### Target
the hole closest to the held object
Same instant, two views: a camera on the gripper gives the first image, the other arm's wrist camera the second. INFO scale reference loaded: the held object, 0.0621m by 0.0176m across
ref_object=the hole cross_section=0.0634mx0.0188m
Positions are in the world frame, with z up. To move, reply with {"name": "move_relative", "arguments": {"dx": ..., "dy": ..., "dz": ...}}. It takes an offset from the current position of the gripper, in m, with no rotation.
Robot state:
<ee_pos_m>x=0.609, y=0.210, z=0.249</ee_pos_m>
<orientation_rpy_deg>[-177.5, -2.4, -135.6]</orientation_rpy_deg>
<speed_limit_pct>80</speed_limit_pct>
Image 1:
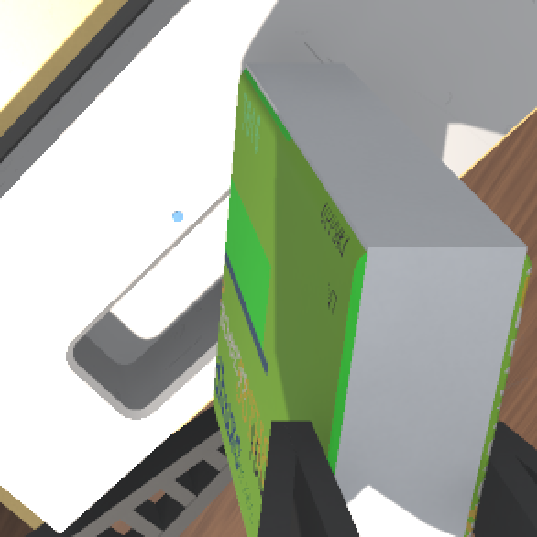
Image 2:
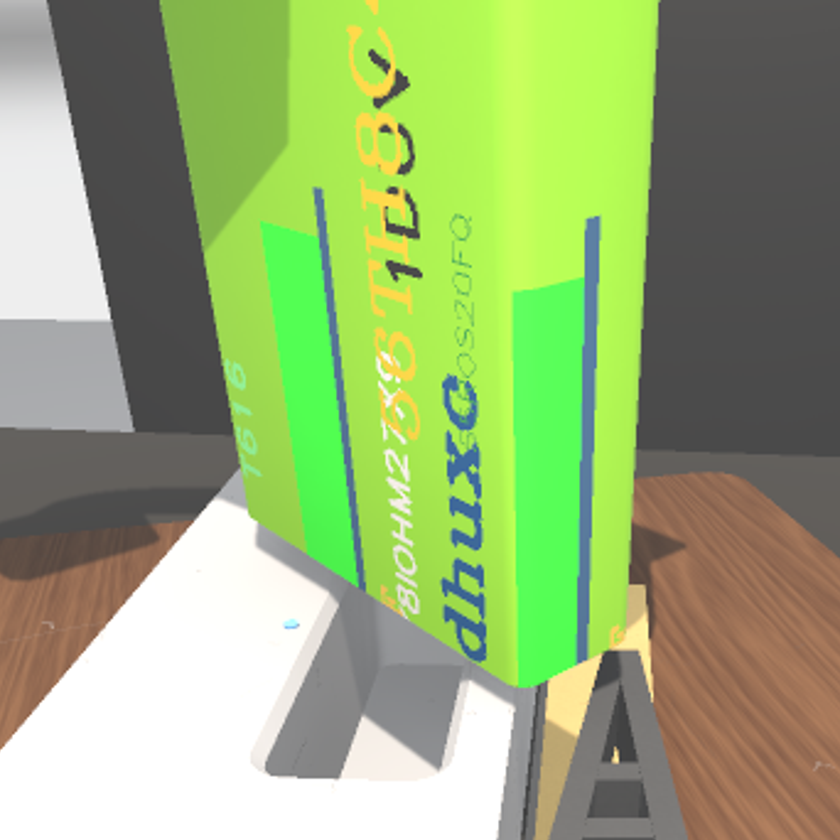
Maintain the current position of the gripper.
{"name": "move_relative", "arguments": {"dx": 0.000, "dy": 0.000, "dz": 0.000}}
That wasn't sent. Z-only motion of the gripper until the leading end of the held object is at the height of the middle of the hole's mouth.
{"name": "move_relative", "arguments": {"dx": 0.000, "dy": 0.000, "dz": -0.005}}
